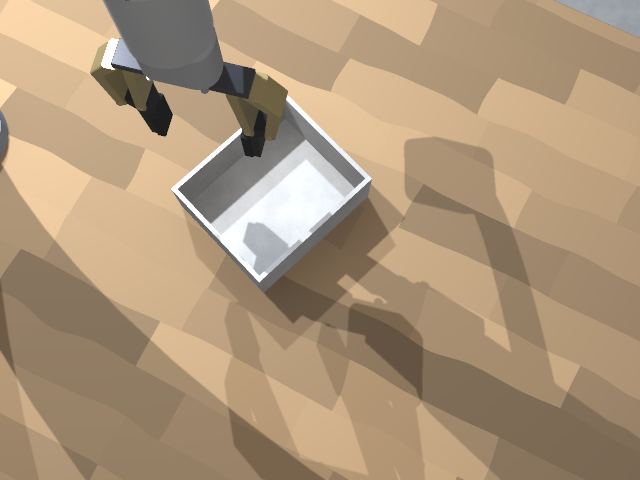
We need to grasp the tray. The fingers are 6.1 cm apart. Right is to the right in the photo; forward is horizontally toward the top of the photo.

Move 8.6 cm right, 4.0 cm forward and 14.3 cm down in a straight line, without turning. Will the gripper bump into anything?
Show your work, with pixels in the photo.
Path of the gripper's tip: [208, 134] to [322, 150]
Height above the table: 13.4 cm to -1.0 cm
After 9.7 cm, a finger hits the tray at [237, 136].
Answer: Yes.
